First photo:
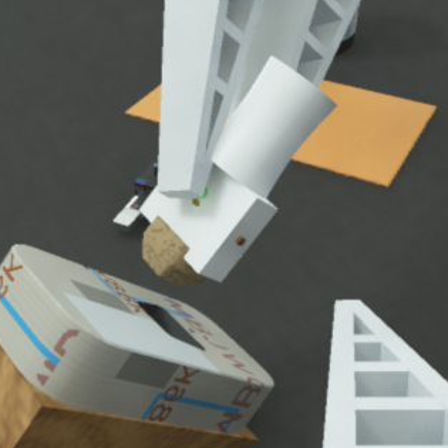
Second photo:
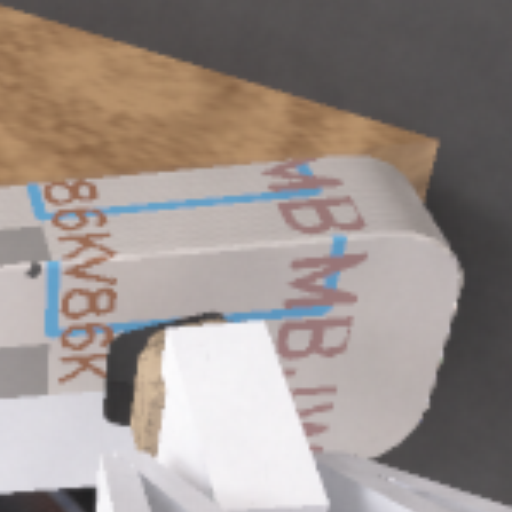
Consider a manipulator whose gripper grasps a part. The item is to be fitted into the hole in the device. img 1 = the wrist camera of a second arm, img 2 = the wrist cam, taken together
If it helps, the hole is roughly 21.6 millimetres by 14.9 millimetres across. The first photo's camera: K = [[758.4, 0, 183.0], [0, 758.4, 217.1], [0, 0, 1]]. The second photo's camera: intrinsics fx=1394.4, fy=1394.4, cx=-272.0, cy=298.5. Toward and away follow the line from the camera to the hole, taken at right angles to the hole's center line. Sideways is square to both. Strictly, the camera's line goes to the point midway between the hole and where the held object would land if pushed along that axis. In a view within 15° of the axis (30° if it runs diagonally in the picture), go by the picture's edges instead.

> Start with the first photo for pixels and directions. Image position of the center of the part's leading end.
(160, 270)

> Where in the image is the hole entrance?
(168, 323)

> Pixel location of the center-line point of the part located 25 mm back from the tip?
(214, 198)

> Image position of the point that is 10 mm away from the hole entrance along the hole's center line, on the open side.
(189, 292)

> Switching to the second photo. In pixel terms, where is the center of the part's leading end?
(183, 356)

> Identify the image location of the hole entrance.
(162, 376)

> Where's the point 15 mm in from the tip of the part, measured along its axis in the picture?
(212, 453)

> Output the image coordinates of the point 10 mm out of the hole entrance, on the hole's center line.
(180, 431)

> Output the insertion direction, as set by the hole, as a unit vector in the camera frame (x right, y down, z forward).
[0.00, -0.65, 0.76]

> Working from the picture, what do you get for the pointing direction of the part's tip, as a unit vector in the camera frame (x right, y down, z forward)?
[0.01, -0.71, 0.70]

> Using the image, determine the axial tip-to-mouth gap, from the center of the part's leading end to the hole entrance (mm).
9.3

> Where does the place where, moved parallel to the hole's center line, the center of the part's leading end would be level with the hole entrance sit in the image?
(165, 306)

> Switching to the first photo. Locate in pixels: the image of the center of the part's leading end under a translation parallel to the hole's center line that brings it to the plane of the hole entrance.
(141, 297)

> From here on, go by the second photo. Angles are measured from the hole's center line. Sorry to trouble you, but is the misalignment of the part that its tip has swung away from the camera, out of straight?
No

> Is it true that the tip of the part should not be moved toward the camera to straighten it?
Yes

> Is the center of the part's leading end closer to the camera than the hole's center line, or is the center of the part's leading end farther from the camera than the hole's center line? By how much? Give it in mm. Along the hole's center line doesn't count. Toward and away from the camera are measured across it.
11.9 mm closer

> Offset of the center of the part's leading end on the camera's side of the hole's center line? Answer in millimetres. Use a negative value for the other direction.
11.9

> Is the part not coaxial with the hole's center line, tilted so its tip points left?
No

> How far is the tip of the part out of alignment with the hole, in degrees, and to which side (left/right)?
3 degrees, right

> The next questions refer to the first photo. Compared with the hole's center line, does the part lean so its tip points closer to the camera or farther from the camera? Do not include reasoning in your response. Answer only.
Farther
